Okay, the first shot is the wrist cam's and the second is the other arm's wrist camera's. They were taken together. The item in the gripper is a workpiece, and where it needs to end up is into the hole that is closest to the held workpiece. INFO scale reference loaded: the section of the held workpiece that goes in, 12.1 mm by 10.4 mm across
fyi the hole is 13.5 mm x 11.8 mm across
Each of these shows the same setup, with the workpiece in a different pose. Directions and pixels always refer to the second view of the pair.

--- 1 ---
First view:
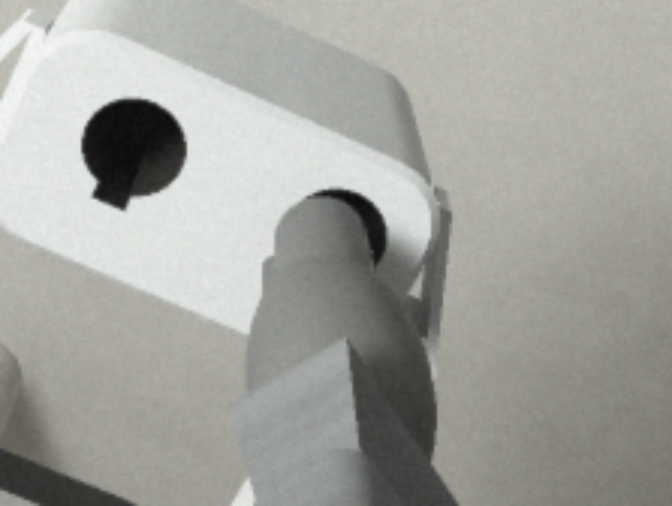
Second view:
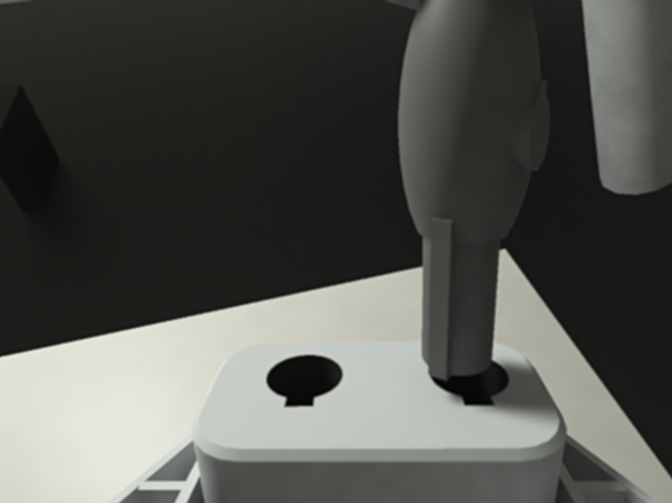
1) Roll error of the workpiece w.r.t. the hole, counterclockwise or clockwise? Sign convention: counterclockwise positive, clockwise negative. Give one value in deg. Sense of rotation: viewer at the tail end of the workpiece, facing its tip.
-33
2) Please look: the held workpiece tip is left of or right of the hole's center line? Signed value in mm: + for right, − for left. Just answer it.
-2.0
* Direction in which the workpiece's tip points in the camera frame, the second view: [0.03, 0.95, 0.31]

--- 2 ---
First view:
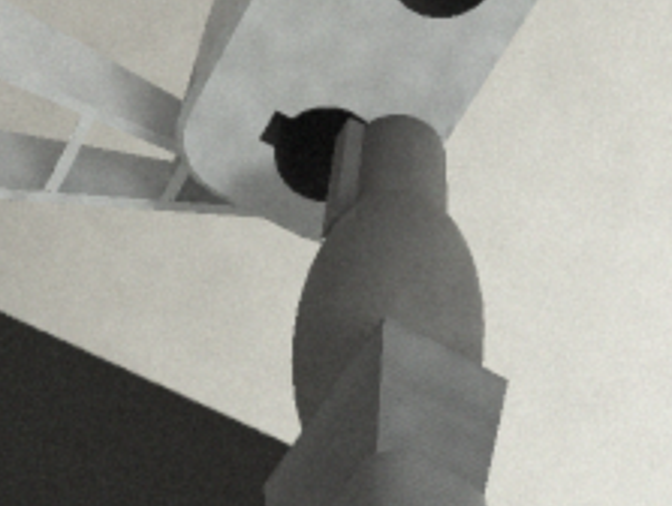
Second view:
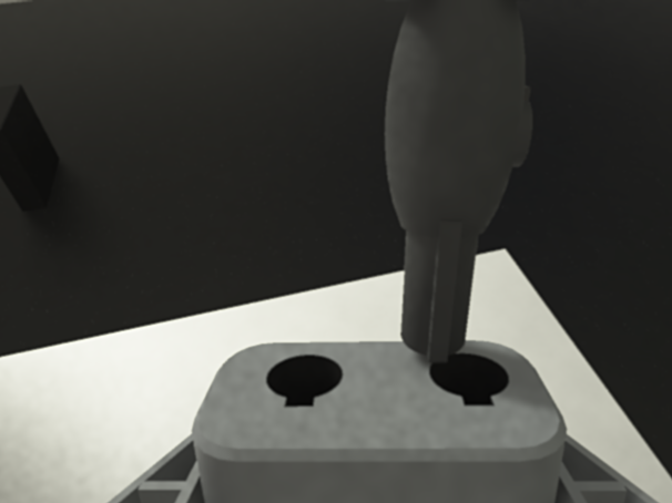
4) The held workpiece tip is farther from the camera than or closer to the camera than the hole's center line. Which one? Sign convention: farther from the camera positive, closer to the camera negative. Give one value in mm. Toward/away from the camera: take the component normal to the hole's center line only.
5.2
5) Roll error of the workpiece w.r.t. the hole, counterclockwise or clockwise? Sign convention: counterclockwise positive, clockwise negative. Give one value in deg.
-1
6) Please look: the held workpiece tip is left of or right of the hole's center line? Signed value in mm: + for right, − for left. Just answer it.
-5.8
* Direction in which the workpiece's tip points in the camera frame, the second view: [0.00, 0.91, 0.42]
